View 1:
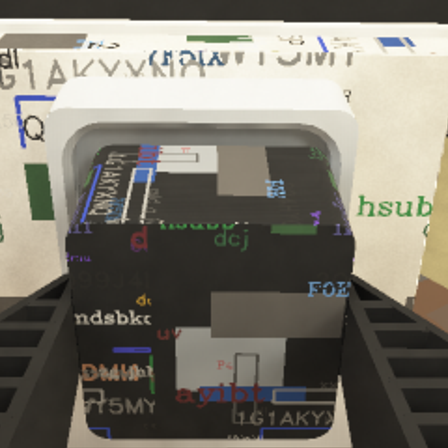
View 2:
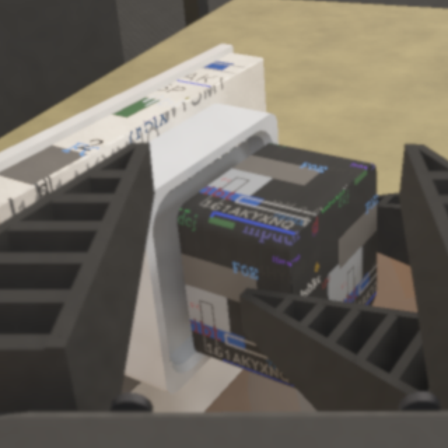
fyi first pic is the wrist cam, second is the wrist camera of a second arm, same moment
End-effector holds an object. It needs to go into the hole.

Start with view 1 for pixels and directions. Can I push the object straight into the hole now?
Yes. It's lined up and straight, so slide it straight in.

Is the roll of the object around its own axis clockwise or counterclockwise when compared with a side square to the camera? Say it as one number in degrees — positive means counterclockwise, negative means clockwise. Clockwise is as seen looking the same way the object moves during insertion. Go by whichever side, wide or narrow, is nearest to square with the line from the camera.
0

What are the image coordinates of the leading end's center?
(211, 250)

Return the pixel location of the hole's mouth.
(202, 248)

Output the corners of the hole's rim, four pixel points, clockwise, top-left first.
(66, 130), (336, 132), (314, 345), (90, 345)

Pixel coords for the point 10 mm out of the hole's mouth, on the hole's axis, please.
(202, 269)

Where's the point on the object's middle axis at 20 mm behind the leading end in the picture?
(210, 295)

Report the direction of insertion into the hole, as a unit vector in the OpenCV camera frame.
[-0.03, -0.56, 0.83]

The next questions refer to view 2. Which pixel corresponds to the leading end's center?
(235, 244)

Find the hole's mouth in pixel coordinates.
(224, 248)

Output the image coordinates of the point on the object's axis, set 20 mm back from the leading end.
(289, 259)

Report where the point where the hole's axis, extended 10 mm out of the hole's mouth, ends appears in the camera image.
(251, 256)

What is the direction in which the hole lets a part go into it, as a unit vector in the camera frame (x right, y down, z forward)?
[-0.87, -0.20, 0.46]

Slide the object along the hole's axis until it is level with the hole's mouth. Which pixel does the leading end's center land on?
(228, 242)

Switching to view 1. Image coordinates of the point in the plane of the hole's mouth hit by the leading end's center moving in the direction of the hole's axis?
(210, 244)

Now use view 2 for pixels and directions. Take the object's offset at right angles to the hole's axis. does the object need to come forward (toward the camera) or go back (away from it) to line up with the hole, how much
forward, 0.9 mm
